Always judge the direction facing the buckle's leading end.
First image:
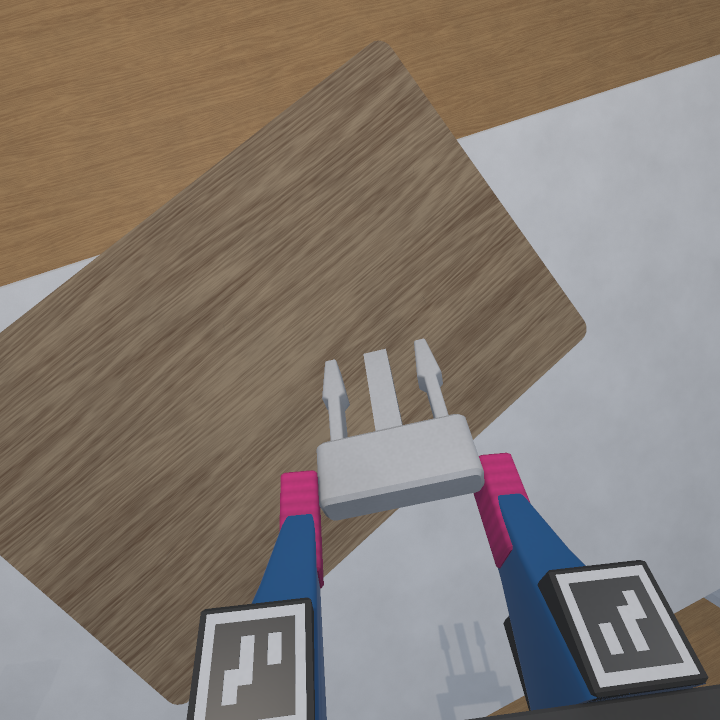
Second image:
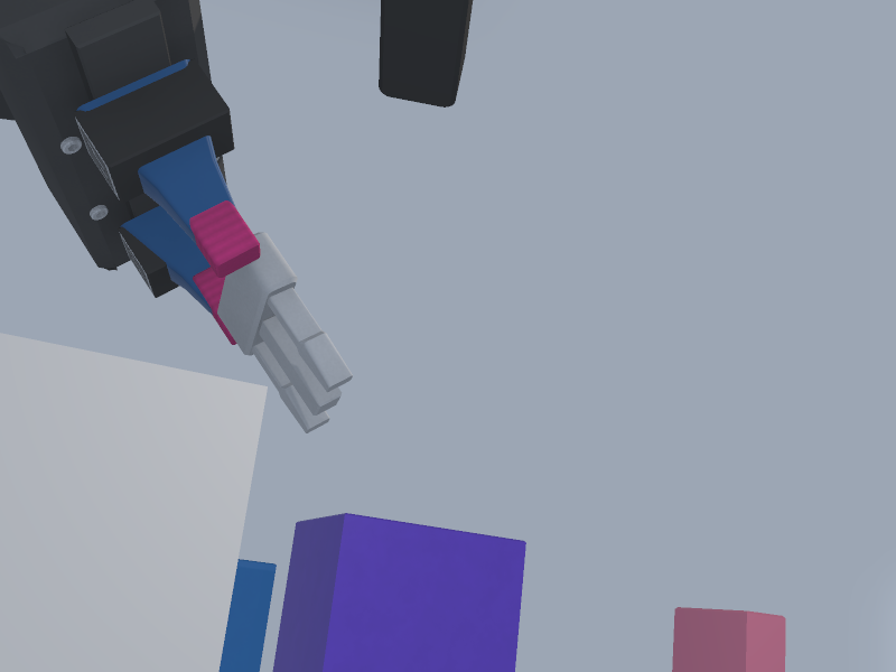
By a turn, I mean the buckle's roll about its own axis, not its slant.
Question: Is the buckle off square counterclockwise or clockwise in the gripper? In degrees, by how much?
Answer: clockwise, 13°
